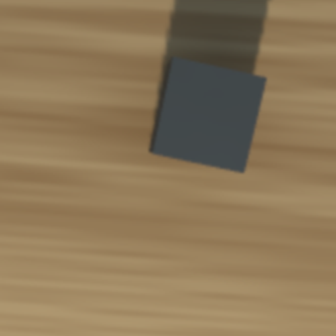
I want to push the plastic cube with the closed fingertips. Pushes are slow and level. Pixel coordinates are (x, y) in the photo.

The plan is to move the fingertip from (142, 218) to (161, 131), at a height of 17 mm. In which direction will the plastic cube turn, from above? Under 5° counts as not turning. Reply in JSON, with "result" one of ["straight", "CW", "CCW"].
{"result": "CW"}

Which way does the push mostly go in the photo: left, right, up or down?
up
